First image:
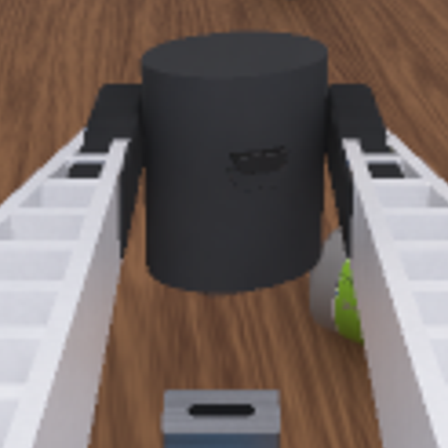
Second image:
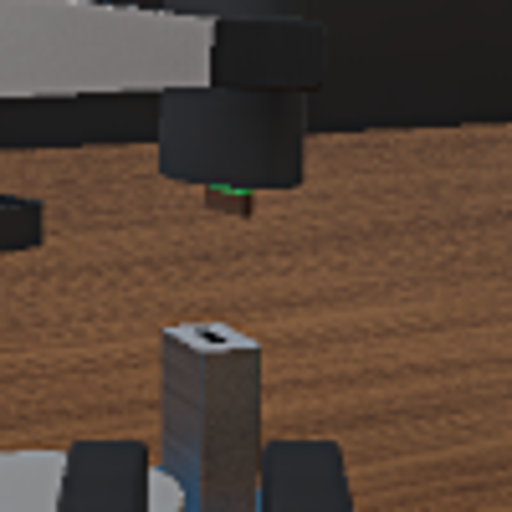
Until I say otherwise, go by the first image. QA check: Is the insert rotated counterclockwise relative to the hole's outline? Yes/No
Yes

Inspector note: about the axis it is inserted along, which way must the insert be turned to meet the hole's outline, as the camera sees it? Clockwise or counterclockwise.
clockwise

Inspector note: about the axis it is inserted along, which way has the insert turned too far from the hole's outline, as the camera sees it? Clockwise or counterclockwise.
counterclockwise

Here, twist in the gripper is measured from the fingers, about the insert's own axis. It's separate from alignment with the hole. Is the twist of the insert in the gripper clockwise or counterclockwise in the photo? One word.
counterclockwise

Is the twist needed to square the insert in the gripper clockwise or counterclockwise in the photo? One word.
clockwise

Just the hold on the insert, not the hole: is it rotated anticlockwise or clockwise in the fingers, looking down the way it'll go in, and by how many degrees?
Anticlockwise, 18°

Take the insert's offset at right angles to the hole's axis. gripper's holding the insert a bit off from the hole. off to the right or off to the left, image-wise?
to the right

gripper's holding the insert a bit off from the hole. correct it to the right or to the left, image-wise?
to the left

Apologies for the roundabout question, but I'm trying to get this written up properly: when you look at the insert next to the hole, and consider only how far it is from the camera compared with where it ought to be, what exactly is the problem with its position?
It's too far from the camera

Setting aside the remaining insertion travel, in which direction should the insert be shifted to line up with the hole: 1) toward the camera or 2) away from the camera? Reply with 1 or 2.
1

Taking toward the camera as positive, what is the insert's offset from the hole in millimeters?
-2 mm
